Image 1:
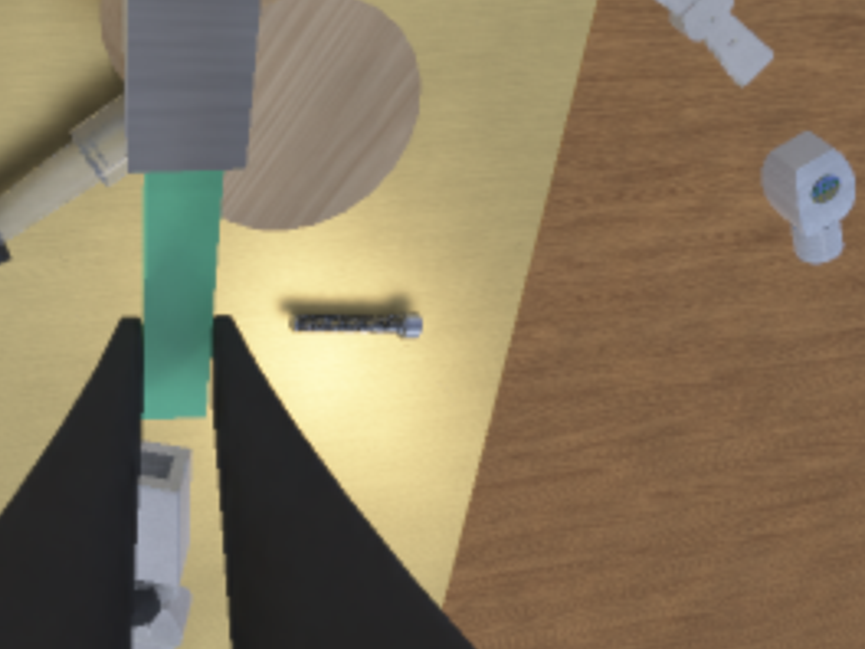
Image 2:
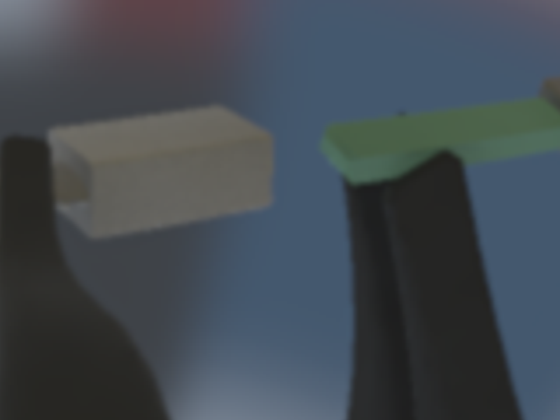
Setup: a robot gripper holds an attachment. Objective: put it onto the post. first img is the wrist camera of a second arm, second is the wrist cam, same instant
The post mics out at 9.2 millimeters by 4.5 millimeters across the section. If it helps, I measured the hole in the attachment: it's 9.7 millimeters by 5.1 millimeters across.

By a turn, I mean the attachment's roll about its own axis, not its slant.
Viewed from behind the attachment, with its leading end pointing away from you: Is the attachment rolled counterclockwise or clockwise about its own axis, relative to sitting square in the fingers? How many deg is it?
17° counterclockwise
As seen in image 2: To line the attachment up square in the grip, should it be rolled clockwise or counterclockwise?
clockwise
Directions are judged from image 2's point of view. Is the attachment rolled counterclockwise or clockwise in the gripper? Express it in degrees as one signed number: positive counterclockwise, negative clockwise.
17
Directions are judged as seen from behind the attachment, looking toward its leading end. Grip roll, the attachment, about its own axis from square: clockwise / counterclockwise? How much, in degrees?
17° counterclockwise
